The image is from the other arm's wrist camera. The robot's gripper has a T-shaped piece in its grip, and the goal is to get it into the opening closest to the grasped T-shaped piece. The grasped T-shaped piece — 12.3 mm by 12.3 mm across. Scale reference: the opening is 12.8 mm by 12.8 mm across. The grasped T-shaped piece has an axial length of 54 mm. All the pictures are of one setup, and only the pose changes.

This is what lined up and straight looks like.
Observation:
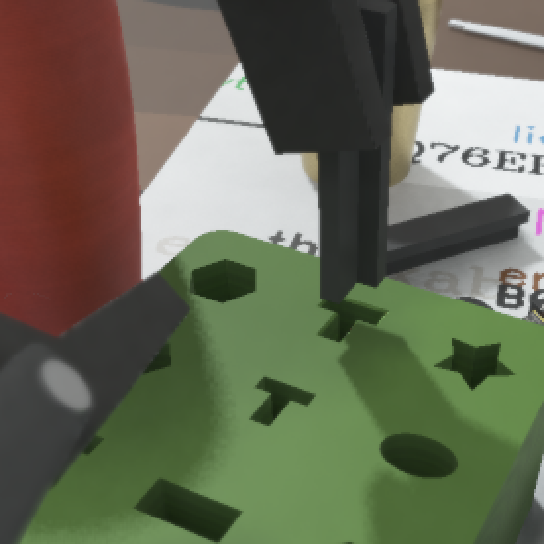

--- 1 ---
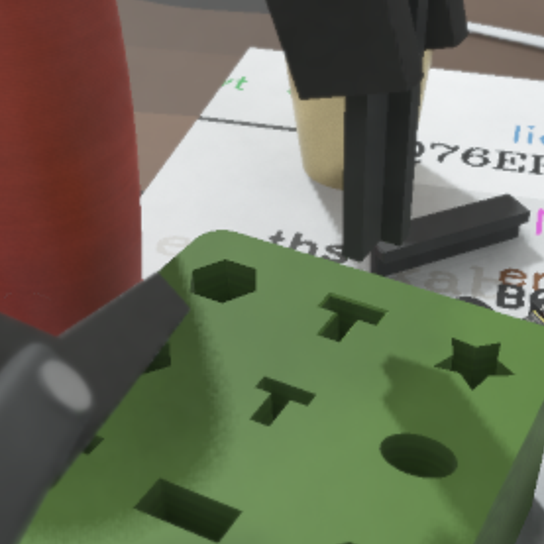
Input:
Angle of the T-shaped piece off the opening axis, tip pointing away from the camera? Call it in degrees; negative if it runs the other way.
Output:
1.4
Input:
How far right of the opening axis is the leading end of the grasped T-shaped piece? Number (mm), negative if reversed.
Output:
4
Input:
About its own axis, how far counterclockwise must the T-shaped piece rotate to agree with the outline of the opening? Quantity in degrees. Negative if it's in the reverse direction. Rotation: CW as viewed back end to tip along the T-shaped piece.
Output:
0.1
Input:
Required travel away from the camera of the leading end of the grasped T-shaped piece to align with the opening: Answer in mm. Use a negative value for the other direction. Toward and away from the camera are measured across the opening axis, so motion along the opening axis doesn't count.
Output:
1
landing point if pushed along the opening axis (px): [364, 323]
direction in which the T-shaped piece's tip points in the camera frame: [-0.06, 0.71, 0.70]

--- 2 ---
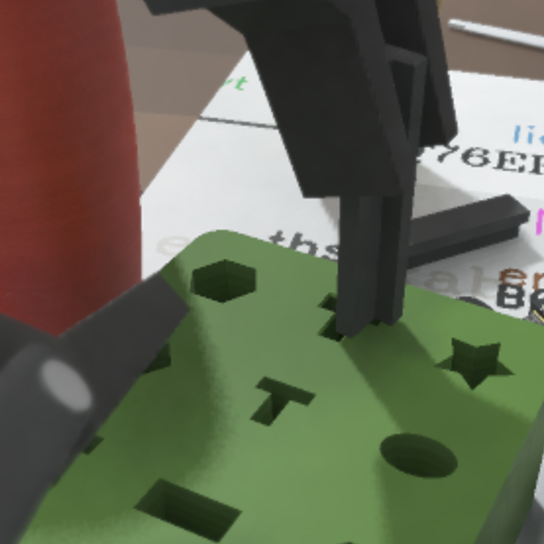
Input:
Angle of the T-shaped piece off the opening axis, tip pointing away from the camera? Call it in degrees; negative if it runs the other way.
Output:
-1.2
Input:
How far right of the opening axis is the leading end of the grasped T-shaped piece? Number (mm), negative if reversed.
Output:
3
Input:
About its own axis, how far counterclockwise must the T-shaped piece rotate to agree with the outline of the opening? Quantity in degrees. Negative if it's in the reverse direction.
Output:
6.8
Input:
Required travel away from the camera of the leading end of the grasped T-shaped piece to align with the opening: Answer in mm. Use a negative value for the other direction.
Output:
2
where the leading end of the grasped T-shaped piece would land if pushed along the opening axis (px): [360, 325]
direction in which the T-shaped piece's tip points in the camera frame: [-0.08, 0.74, 0.67]

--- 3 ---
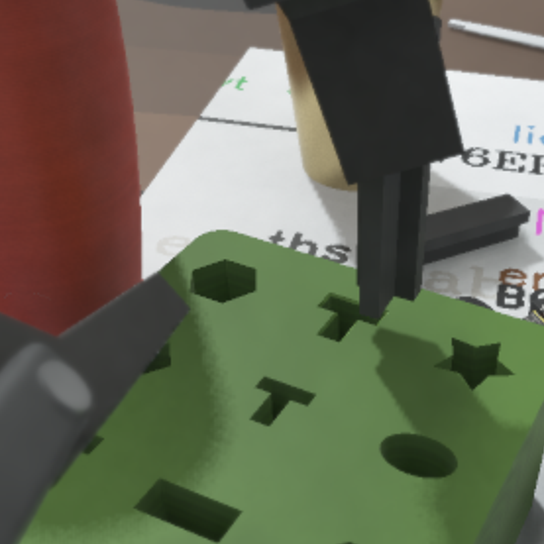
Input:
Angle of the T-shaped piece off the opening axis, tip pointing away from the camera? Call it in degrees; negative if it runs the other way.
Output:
0.0
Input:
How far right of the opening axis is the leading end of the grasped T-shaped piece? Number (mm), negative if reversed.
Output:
7
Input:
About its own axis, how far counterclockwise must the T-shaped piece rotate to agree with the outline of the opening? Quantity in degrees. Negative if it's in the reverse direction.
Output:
-2.9
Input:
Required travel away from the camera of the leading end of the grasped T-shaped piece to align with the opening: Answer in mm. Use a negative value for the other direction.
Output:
3
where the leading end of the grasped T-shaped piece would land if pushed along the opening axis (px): [379, 330]
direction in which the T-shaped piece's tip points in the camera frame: [-0.05, 0.73, 0.69]

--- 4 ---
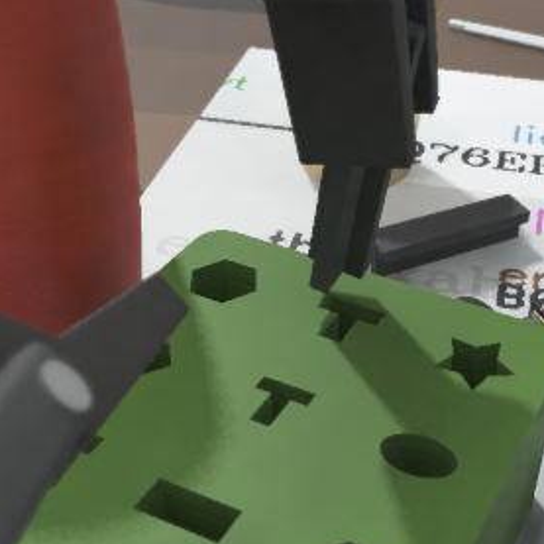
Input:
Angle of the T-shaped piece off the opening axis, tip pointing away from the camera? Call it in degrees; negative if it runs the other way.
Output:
5.7
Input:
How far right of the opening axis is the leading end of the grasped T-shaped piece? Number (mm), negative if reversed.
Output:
-3
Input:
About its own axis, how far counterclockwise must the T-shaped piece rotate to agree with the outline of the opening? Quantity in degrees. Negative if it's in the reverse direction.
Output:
-3.6
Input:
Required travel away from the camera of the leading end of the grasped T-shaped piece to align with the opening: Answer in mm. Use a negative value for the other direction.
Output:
-8
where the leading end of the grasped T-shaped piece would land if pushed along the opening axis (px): [329, 295]
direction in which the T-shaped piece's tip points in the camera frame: [-0.21, 0.65, 0.73]

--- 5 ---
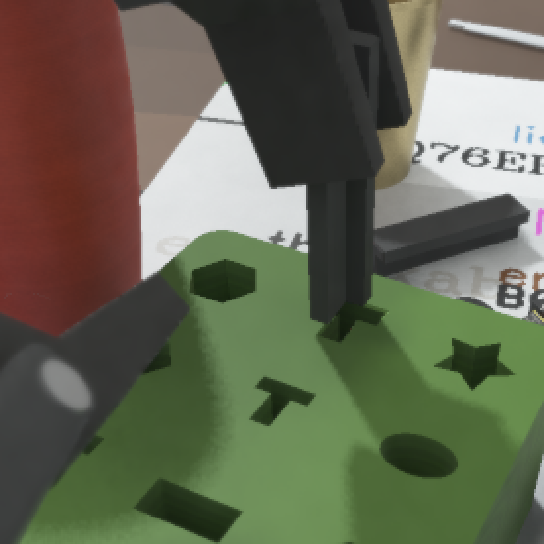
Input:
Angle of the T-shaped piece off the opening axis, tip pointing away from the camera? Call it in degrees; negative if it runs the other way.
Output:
0.0
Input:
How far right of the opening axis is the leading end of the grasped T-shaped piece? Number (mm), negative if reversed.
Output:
-2
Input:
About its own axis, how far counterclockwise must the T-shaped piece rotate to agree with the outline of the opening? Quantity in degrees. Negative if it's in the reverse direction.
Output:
-2.9
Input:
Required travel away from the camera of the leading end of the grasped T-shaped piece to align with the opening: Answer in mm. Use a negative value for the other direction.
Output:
-2
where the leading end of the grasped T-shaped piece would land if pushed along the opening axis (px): [332, 314]
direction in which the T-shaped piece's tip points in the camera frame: [-0.05, 0.73, 0.69]

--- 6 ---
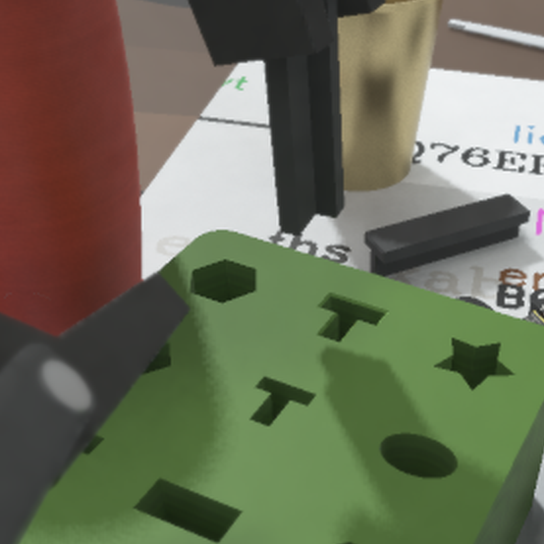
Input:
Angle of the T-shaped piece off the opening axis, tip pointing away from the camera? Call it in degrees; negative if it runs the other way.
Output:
-1.0
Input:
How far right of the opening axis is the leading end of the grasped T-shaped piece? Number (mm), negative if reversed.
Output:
-8
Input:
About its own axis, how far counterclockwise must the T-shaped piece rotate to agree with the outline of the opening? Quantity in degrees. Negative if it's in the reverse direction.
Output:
-6.2
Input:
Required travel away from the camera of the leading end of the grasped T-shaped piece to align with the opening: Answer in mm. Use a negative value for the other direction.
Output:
-4
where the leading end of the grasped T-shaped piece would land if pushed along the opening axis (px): [306, 308]
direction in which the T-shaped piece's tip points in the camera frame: [-0.01, 0.74, 0.68]

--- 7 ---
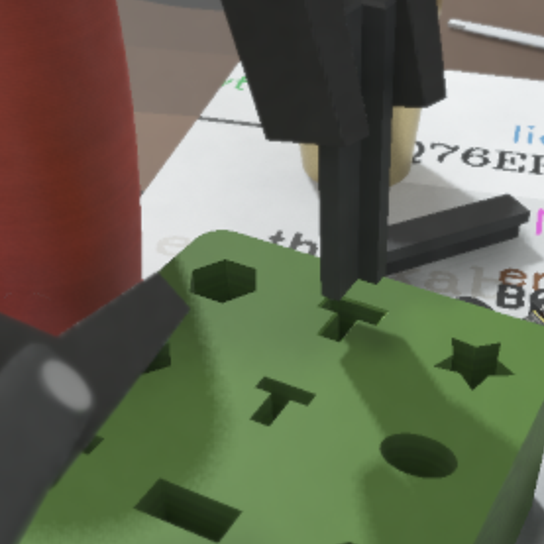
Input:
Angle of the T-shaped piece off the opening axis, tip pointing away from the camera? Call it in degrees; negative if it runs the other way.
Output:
0.1
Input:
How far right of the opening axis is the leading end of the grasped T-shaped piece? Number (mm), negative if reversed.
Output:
0
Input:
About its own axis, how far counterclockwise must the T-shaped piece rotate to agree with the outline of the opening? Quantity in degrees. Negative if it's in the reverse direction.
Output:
0.0
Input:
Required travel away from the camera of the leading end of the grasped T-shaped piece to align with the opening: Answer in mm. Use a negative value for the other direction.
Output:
0
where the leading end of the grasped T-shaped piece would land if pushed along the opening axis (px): [344, 319]
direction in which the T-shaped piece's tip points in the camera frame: [-0.05, 0.72, 0.69]
